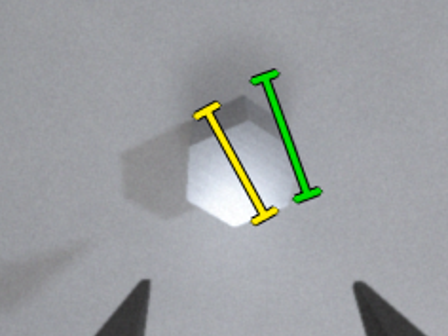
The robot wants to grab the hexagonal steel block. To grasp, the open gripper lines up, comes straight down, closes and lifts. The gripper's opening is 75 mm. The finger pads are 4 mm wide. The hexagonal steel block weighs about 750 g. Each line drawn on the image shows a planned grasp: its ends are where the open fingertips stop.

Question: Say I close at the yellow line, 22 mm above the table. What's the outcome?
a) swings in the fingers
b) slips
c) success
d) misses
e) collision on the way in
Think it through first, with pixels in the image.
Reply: Open fingertips: (206, 110) and (264, 216)
Way in: clear.
The fingers overlap it by 14 mm from their tips.
Width at the pads: 55 mm
Once gripped, the pads press on it head-on.
Weight: about 750 g
Center of mass: (238, 161), 1 mm horizontally from the middle of where it's gripped
The pads can hold that.
Answer: c
